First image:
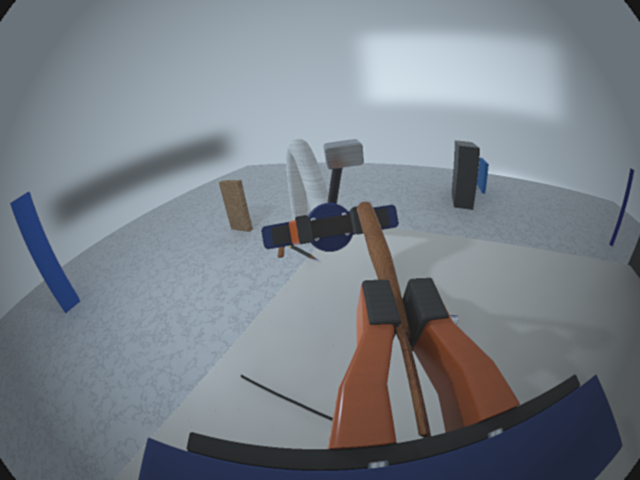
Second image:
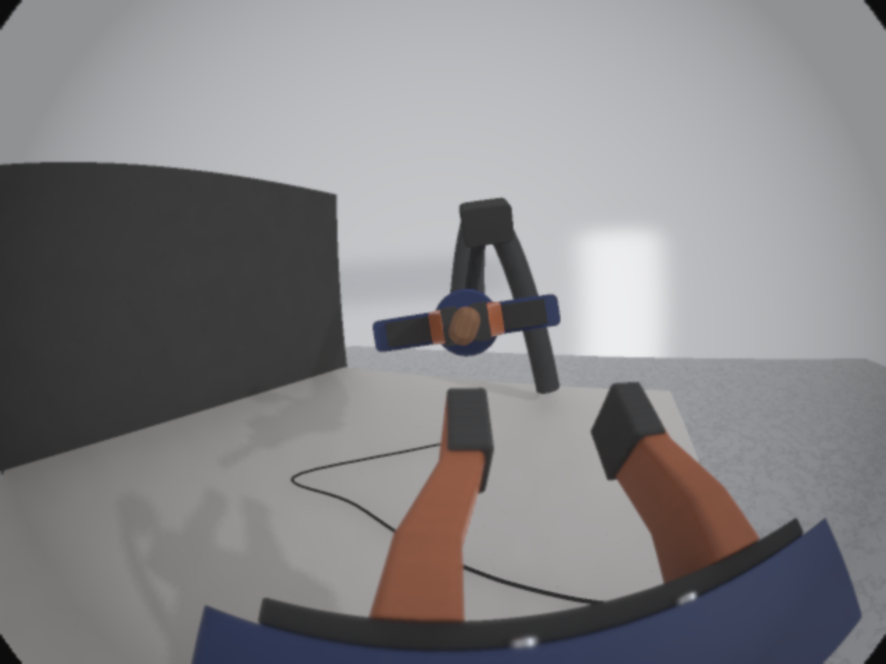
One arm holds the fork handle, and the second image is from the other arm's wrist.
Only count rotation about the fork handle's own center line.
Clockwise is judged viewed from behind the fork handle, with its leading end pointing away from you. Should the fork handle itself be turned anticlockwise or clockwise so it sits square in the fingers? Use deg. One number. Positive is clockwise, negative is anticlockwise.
27
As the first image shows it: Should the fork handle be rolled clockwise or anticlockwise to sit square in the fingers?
clockwise
